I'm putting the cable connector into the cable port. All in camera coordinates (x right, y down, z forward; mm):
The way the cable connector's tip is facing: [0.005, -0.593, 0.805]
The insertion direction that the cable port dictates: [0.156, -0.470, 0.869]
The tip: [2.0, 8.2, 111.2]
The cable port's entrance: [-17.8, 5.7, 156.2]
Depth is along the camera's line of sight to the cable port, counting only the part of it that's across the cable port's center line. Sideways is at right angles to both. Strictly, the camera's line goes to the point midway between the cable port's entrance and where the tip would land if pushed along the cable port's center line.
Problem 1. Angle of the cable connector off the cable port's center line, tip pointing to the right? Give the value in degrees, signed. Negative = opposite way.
-10.9

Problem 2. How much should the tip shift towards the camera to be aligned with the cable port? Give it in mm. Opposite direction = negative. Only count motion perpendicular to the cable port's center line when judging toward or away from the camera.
-26.9

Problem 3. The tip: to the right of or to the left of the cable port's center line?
right

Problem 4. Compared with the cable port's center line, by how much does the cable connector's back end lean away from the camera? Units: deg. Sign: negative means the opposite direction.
4.6
